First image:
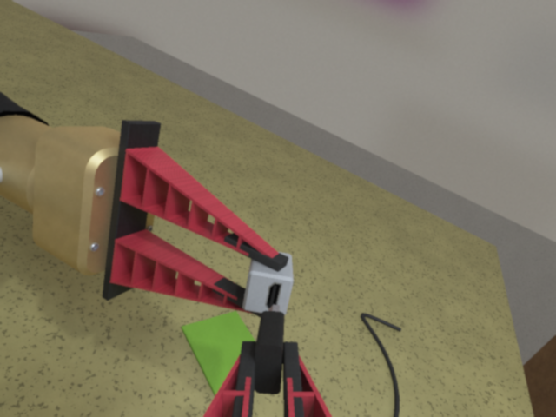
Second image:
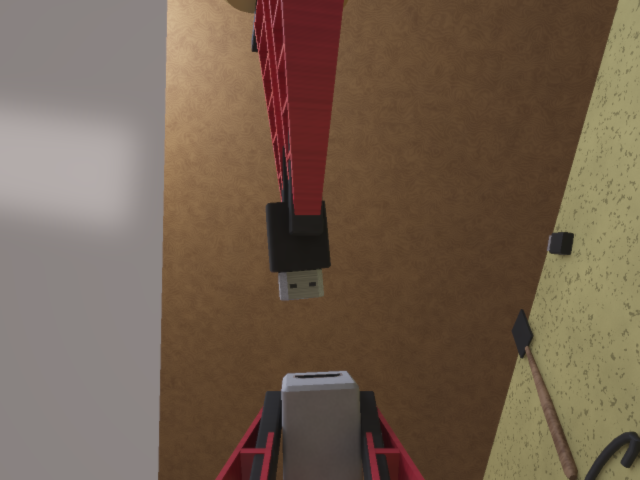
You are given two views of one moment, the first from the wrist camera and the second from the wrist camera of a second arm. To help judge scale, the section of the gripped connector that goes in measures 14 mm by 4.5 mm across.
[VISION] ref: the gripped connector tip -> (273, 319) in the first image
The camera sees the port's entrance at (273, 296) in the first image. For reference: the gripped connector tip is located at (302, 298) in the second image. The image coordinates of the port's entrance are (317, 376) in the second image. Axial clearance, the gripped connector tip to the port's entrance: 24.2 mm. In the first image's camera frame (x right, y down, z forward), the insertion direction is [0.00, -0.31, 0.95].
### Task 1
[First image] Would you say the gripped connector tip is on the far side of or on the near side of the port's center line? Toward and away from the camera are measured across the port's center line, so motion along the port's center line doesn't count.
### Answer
near side
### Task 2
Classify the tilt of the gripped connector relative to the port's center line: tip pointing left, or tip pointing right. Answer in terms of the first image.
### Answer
right
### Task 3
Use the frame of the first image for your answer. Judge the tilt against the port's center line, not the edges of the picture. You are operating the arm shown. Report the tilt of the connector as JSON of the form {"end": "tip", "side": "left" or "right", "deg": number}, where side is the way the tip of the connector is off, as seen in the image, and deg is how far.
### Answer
{"end": "tip", "side": "right", "deg": 3}
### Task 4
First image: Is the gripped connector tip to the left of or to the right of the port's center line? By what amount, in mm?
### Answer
right, 0.6 mm
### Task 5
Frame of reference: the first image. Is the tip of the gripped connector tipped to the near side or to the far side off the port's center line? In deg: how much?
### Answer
far side, 4°
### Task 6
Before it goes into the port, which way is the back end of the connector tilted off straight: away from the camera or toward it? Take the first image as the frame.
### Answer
The back end is tilted 4° toward the camera.
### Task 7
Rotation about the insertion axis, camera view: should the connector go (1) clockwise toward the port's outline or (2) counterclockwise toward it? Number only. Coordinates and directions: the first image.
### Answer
1
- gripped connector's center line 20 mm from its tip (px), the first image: (270, 349)
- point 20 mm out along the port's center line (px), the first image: (272, 321)
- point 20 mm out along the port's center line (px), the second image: (316, 311)
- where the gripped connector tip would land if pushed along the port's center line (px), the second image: (304, 376)
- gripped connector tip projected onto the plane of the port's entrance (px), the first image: (274, 289)
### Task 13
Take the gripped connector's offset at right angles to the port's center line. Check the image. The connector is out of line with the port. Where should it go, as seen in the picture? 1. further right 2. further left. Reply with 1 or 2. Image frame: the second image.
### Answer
1
